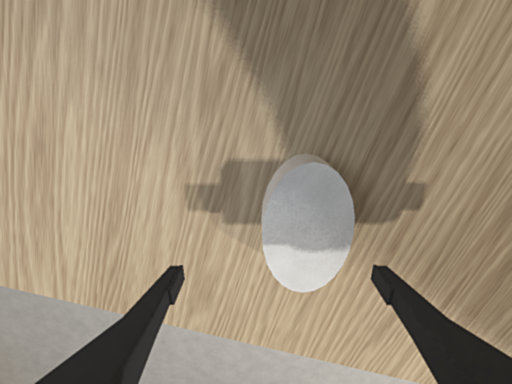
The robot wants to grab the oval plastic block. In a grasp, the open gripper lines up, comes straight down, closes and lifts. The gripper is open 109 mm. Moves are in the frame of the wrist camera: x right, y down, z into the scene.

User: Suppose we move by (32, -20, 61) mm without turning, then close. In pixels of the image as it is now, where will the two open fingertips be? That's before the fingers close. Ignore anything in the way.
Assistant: (244, 223) and (376, 223)

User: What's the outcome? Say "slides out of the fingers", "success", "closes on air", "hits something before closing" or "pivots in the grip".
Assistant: success

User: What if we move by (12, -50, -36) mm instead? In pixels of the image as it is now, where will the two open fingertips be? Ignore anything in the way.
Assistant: (187, 185) and (436, 184)

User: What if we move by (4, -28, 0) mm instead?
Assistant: (191, 223) and (378, 222)
